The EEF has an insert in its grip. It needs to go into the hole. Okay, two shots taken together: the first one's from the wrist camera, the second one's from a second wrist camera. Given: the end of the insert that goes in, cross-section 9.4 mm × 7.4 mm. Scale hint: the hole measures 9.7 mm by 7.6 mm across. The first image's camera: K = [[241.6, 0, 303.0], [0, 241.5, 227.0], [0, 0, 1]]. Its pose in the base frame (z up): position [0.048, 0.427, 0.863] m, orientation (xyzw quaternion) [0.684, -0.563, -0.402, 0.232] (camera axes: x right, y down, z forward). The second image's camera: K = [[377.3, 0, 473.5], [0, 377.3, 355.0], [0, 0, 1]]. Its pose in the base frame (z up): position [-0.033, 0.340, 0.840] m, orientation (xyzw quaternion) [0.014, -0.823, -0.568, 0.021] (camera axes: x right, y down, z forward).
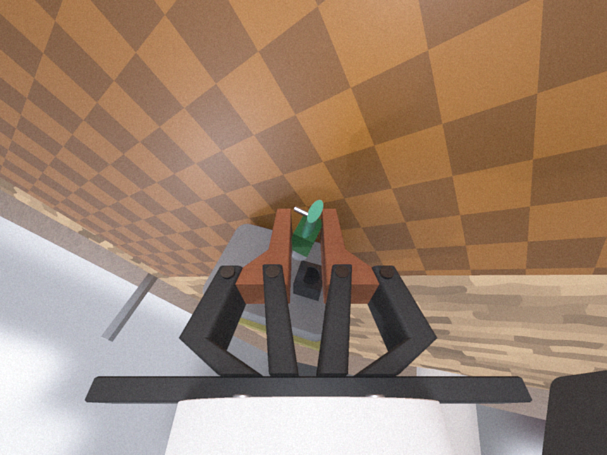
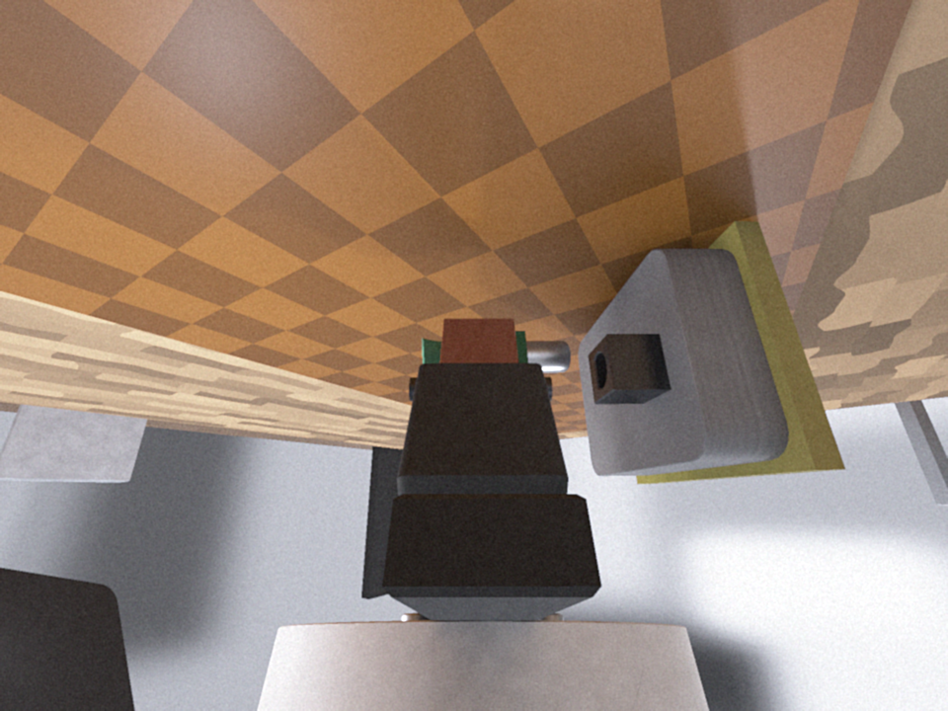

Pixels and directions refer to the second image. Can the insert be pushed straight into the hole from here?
Not yet. Swing the insert's tail end 10° away from the camera, pivoting on its leading end. Turn it 7° counterclockwise, as seen from its tail end. Move the insert 0.40 cm down in the image and 1.08 cm towards the camera. Then guide it straight in.
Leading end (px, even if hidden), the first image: (299, 252)
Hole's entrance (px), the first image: (310, 275)
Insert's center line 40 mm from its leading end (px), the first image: (314, 213)
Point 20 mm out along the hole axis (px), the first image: (313, 256)
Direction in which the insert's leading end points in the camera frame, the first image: [-0.17, 0.48, 0.86]
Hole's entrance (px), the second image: (599, 370)
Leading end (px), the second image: (563, 356)
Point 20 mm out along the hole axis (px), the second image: (525, 371)
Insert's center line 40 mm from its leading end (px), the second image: (428, 358)
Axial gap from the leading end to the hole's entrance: 0.66 cm
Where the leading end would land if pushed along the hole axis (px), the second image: (585, 356)
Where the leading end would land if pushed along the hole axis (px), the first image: (299, 258)
